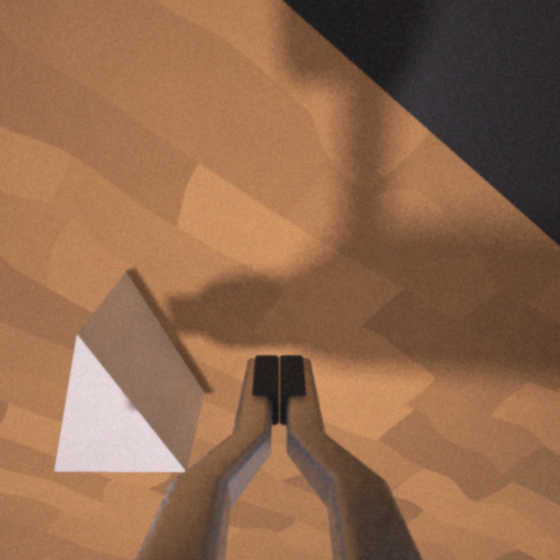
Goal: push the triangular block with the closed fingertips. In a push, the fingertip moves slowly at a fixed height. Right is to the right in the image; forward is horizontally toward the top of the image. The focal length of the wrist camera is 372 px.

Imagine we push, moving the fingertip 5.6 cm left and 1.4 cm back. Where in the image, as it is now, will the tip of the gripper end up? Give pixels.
(115, 401)

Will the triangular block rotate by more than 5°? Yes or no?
Yes
